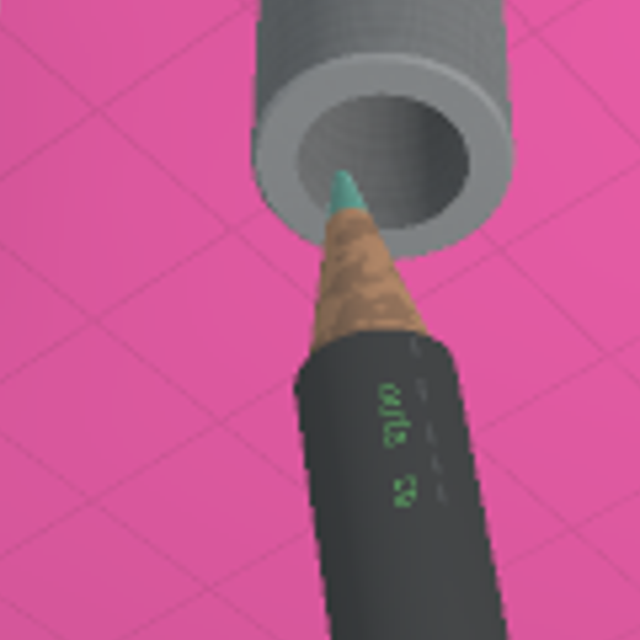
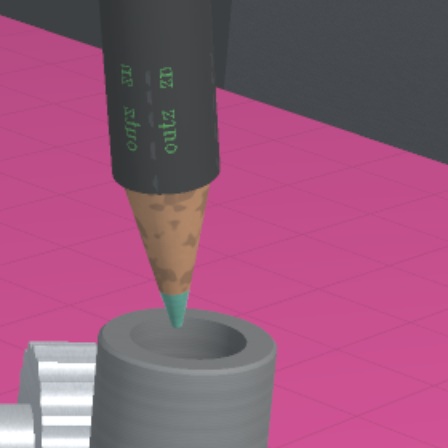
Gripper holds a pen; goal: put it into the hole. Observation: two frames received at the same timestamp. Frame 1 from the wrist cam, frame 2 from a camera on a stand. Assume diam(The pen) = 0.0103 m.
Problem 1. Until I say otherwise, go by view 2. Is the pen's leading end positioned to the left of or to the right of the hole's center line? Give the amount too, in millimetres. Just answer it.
left, 1 mm

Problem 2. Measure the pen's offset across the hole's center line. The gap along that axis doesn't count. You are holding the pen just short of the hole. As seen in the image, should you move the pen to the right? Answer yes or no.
Yes

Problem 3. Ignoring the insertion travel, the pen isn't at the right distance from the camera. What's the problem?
It's too far from the camera.

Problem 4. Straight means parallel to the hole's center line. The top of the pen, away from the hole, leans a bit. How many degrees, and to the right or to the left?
7° to the left

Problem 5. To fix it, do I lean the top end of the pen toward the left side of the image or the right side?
Right side

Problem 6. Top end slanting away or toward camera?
toward
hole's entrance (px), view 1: [383, 164]
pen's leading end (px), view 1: [341, 175]
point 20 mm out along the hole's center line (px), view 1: [385, 368]
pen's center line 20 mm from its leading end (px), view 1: [381, 412]
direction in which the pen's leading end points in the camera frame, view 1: [-0.18, -0.81, 0.56]
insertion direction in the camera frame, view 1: [-0.06, -0.71, 0.70]
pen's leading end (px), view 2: [176, 325]
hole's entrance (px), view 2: [188, 338]
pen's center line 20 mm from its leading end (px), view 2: [164, 147]
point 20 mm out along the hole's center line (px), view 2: [205, 147]
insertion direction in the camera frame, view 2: [-0.15, 0.93, 0.32]
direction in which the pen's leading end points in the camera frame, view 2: [-0.05, 0.87, 0.49]
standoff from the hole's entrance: 0 mm
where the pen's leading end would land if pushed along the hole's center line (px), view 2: [176, 327]
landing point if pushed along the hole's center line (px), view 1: [341, 172]

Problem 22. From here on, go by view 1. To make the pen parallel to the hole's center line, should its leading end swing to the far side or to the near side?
far side

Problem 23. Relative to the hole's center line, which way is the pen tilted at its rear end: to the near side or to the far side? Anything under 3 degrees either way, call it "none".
far side
